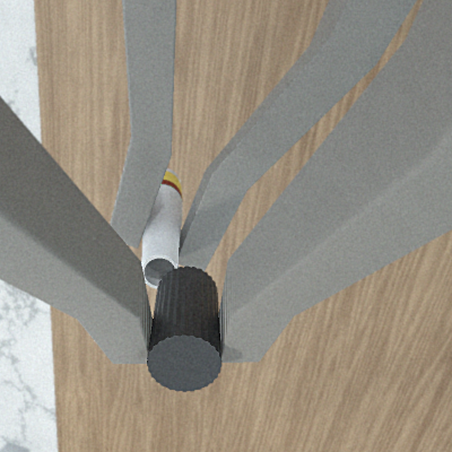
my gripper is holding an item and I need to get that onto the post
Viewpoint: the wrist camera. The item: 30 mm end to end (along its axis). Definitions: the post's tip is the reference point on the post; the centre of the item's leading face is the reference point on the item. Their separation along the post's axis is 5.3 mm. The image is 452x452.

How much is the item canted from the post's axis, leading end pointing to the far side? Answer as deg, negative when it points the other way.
-0.1

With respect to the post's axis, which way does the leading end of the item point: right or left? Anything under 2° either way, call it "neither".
right

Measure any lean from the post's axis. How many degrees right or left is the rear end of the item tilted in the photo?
3.2° left.

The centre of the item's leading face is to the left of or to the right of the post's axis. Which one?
right

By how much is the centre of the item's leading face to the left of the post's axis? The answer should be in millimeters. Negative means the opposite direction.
-7.3

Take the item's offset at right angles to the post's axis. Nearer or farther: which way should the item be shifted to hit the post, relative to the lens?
Nearer
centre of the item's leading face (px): (187, 293)
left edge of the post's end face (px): (140, 272)
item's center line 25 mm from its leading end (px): (184, 351)
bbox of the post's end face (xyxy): [140, 254, 179, 289]
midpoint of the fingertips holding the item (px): (185, 339)
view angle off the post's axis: 28.6°
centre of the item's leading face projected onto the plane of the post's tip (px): (186, 283)
